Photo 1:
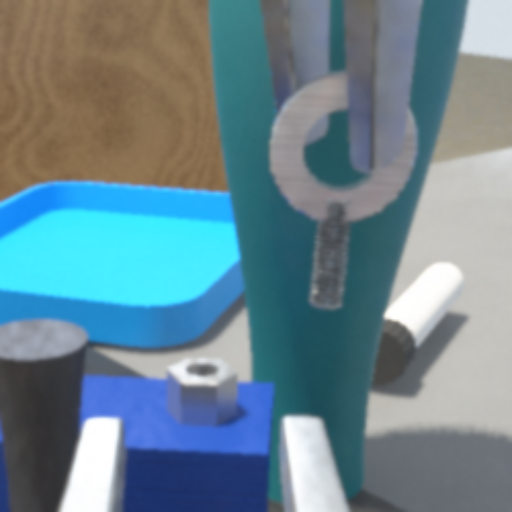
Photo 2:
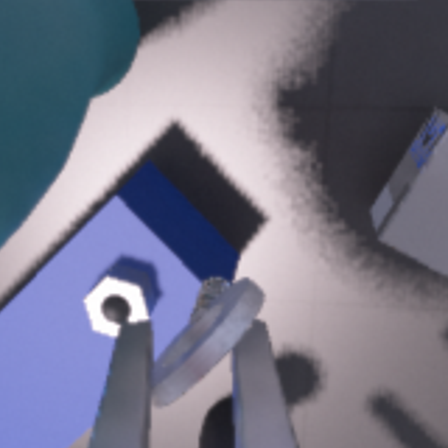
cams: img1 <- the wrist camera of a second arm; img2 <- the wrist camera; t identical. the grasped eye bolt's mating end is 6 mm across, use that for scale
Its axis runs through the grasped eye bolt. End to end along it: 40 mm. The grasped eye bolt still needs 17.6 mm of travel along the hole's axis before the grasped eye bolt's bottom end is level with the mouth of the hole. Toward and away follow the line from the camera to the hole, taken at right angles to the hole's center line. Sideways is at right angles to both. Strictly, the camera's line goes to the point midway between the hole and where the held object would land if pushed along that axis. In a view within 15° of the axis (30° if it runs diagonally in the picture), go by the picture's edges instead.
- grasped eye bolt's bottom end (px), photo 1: [325, 303]
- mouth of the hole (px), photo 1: [201, 369]
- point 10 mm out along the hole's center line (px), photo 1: [202, 322]
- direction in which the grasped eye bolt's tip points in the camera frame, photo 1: [-0.02, 0.86, 0.50]
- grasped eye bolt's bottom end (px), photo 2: [215, 291]
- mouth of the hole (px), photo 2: [116, 309]
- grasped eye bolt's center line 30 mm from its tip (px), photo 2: [199, 348]
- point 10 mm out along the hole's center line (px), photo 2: [105, 325]
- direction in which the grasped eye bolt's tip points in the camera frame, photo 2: [0.16, -0.39, 0.91]
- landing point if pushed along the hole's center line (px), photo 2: [224, 264]
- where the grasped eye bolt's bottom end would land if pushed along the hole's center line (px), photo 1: [319, 391]

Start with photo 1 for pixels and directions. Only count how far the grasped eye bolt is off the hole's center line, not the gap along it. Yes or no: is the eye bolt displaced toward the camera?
Yes

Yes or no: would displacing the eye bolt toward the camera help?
No

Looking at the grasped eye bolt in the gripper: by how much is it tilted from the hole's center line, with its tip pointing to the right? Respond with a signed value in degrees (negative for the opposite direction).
-2

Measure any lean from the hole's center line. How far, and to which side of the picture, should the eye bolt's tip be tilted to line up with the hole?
2° to the right
